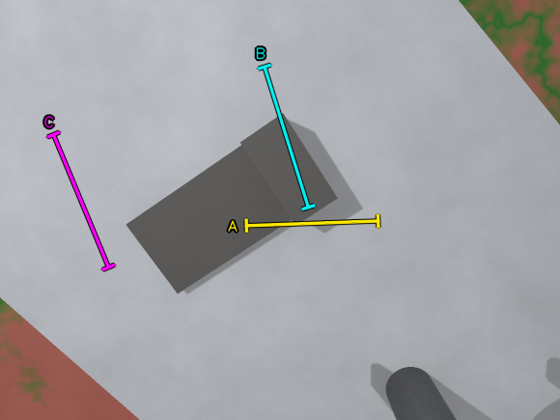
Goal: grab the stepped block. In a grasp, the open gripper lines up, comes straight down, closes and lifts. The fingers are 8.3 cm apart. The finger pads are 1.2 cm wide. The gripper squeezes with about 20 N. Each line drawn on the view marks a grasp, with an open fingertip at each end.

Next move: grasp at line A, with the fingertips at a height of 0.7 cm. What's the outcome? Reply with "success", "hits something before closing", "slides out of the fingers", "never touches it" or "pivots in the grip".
hits something before closing
